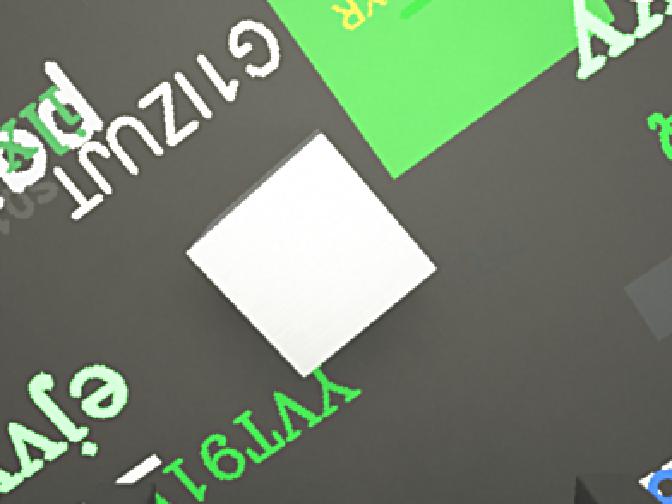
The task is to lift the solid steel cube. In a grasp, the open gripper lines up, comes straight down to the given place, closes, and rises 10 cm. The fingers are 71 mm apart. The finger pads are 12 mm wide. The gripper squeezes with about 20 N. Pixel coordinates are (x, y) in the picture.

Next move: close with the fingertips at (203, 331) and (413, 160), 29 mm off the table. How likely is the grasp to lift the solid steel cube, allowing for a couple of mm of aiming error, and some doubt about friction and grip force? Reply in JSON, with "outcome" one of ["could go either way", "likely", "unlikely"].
{"outcome": "likely"}
